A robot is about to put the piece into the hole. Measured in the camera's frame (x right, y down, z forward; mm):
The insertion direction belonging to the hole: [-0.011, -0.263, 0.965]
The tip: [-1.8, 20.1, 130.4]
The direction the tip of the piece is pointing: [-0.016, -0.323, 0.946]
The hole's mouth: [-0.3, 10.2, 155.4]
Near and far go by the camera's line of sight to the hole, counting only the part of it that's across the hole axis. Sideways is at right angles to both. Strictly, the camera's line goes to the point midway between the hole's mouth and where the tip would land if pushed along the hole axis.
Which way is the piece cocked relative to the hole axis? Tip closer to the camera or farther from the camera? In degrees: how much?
closer, 4°

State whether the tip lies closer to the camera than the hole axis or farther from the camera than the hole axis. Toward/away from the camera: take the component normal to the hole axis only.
farther

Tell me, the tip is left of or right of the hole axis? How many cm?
left, 0.18 cm
